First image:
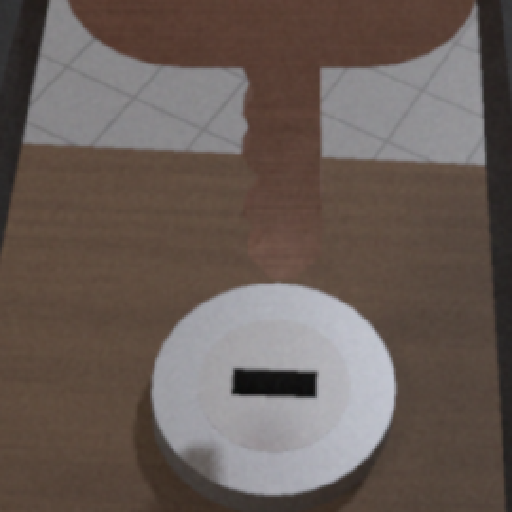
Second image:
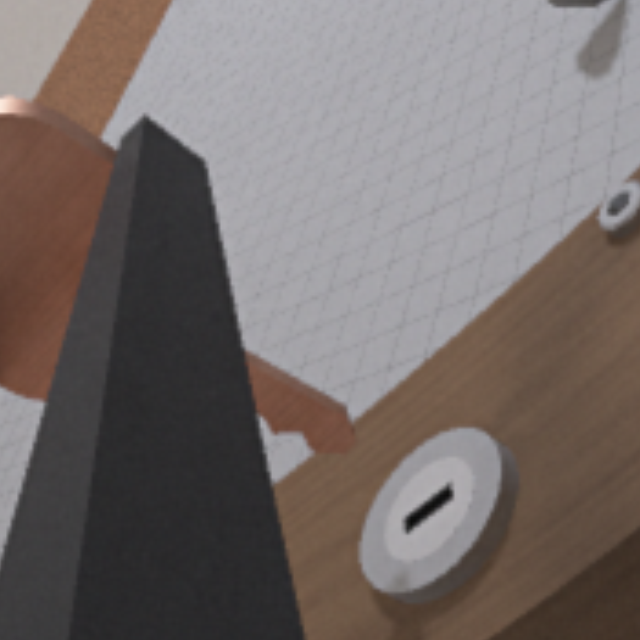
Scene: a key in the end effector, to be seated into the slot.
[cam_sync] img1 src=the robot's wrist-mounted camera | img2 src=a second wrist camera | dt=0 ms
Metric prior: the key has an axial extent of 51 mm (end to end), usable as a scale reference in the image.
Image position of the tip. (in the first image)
(283, 268)

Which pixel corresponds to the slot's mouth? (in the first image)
(274, 383)

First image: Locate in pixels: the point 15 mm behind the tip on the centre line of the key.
(278, 139)

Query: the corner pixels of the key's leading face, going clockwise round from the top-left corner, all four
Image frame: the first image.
(271, 258), (295, 258), (294, 278), (270, 278)

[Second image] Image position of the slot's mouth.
(428, 508)

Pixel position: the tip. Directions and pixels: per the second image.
(349, 442)

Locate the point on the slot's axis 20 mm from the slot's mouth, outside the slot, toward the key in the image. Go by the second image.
(281, 415)

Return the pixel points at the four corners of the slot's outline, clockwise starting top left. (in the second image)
(403, 518), (451, 481), (454, 498), (405, 535)

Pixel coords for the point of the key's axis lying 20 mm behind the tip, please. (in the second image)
(185, 352)

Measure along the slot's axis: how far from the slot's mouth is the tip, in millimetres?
10.7 mm

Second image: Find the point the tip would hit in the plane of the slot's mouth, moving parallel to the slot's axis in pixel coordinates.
(424, 490)

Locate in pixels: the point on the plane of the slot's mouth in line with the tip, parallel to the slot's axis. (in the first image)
(276, 352)

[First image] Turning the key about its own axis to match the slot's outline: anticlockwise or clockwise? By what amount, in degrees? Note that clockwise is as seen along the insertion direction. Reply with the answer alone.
0°

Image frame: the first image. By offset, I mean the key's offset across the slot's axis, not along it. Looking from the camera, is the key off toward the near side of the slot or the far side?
Far side

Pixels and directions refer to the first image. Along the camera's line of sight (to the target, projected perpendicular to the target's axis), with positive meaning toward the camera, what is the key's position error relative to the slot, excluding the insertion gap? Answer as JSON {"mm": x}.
{"mm": -2.9}

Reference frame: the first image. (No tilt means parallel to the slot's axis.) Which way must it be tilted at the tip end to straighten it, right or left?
left

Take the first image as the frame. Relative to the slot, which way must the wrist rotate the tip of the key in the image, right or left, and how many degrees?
Left, 4 degrees

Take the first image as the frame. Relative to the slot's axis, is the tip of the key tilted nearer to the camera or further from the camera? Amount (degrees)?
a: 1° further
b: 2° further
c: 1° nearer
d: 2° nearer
b

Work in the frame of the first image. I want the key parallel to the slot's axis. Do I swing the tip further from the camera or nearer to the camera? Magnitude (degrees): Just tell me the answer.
2° nearer
